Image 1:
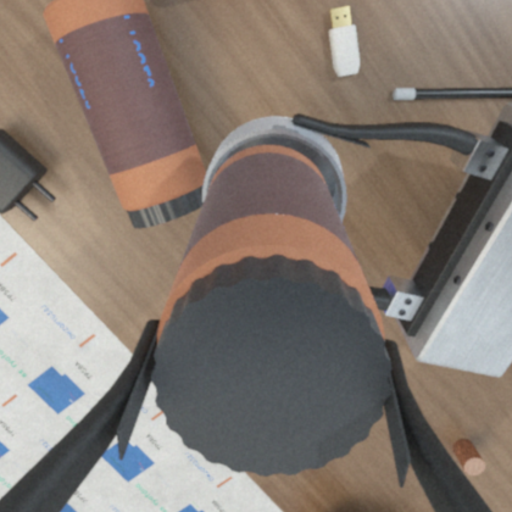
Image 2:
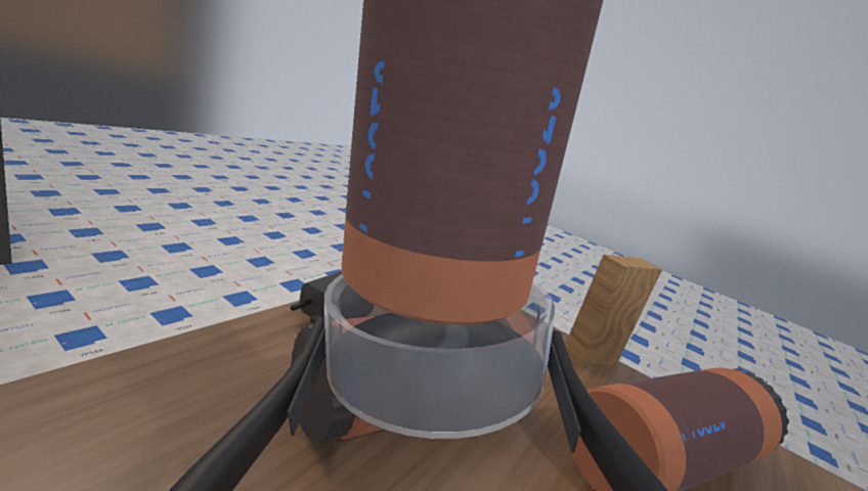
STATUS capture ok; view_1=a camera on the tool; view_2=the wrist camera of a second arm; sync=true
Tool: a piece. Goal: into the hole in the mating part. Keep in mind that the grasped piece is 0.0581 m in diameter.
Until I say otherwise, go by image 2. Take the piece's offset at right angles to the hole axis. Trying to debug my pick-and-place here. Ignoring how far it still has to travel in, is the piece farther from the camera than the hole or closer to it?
Farther

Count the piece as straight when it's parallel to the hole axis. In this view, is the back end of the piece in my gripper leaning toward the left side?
No

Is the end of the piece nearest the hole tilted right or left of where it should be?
left

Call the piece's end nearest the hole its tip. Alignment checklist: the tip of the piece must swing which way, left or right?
right

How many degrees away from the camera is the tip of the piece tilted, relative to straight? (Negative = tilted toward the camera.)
2°

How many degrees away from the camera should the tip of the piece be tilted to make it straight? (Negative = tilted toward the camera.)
-2°

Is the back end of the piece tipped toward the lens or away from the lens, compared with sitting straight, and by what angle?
Toward the lens, 2°

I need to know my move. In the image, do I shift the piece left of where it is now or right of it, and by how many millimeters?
Right of it, 1.6 mm

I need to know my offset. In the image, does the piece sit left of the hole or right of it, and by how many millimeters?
Left of it, 1.6 mm

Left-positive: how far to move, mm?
-1.6 mm
